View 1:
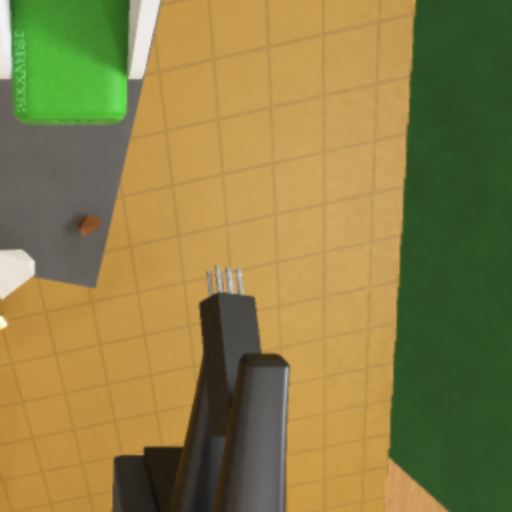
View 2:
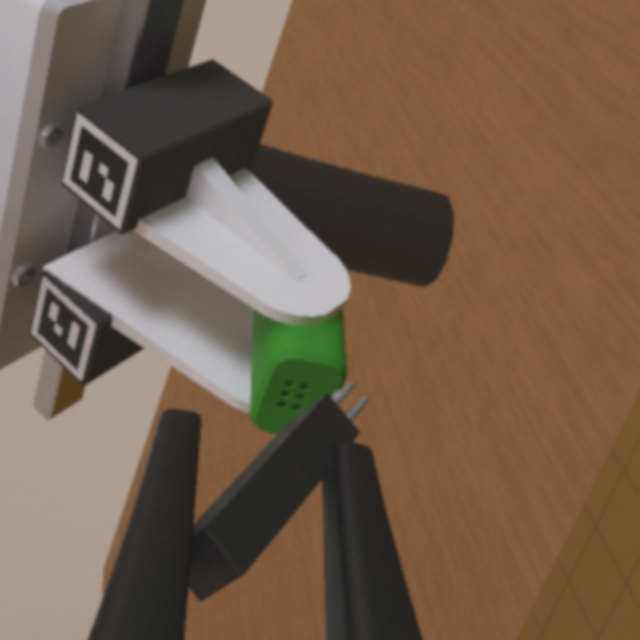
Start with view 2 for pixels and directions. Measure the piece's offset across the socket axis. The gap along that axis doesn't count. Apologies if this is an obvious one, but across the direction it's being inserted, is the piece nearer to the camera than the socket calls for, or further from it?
nearer
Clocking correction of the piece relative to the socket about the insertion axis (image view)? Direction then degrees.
CCW 22 deg
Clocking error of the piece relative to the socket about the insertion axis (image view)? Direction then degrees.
CW 22 deg
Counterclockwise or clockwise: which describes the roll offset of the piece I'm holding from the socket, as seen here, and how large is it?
Clockwise, 22°.
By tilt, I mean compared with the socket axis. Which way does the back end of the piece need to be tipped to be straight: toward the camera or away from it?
The back end needs to be tipped away from the camera.
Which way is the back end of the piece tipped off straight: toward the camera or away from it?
The back end is tipped toward the camera.
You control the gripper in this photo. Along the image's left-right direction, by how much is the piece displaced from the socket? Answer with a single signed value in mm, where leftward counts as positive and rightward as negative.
-8 mm
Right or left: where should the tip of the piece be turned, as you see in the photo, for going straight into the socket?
left
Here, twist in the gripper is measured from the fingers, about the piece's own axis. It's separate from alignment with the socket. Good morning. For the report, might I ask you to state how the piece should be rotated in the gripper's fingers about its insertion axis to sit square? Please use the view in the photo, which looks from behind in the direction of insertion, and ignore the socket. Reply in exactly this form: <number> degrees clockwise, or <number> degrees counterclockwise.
23 degrees counterclockwise
